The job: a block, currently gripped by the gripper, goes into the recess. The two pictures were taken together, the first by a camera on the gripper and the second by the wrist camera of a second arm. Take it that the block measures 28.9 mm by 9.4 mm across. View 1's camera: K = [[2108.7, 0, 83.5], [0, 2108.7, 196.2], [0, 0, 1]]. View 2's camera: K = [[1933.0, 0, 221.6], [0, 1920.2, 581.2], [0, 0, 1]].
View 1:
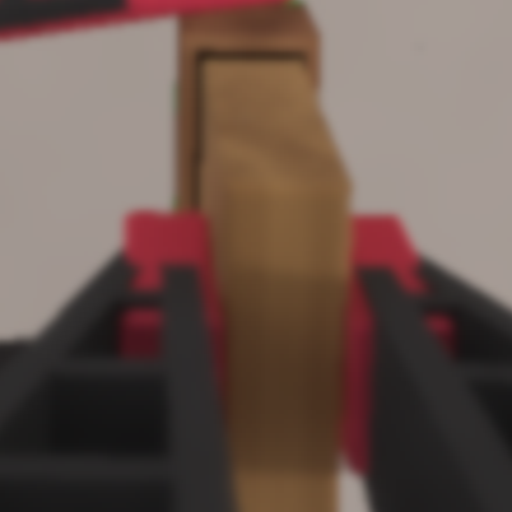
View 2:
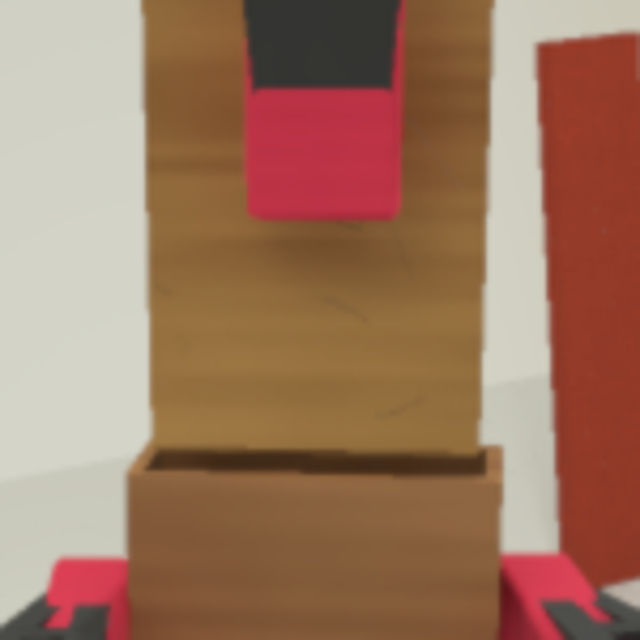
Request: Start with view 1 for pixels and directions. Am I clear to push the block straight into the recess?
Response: Yes. It's lined up and straight, so guide it straight in.
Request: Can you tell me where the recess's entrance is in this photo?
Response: (247, 201)
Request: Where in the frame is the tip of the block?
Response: (248, 204)
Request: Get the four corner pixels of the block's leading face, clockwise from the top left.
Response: (209, 65), (294, 66), (285, 339), (203, 338)
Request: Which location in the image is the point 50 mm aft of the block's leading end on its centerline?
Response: (283, 371)
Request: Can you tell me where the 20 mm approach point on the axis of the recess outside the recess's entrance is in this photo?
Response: (259, 256)
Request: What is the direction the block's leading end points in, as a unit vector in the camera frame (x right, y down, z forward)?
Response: [0.02, -0.25, 0.97]
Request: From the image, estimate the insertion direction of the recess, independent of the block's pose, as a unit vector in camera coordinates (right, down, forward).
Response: [0.02, -0.25, 0.97]
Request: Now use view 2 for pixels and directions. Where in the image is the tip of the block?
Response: (318, 443)
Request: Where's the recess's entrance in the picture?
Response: (318, 459)
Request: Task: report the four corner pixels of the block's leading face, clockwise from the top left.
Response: (173, 430), (473, 436), (472, 457), (159, 451)
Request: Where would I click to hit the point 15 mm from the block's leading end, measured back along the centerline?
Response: (319, 278)
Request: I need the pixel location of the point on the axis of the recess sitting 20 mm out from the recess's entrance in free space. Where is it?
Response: (319, 237)
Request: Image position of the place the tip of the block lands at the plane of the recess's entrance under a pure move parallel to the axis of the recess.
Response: (318, 459)
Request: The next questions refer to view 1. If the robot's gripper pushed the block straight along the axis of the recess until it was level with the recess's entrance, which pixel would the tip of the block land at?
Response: (247, 201)
